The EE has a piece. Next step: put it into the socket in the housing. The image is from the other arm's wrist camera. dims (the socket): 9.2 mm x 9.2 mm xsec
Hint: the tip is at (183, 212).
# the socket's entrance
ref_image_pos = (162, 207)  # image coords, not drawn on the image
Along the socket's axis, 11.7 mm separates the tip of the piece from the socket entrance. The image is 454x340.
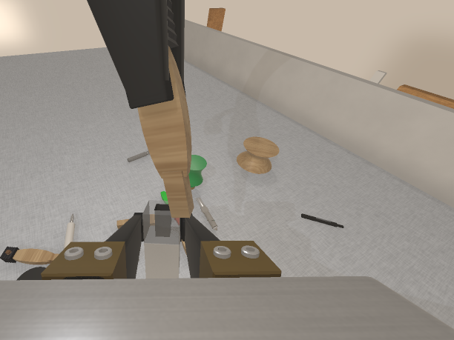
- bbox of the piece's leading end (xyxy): [172, 208, 193, 217]
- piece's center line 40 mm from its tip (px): (165, 121)
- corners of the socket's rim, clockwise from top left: (156, 204), (170, 204), (169, 210), (154, 210)
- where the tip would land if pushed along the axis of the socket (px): (182, 235)
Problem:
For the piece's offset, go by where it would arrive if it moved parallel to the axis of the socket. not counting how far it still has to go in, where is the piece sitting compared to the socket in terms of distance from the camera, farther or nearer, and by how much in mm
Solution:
nearer, 31.7 mm
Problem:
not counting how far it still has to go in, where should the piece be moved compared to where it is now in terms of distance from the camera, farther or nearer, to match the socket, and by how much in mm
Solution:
farther, 31.7 mm
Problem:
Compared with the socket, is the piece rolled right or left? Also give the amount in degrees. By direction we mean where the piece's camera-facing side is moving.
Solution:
left, 14°
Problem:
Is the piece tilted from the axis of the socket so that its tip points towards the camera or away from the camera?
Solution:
away
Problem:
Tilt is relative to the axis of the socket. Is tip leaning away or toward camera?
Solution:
away
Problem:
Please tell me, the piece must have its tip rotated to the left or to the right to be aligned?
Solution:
To the left.
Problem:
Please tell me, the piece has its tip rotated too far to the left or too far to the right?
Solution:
Too far to the right.
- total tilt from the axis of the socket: 11°
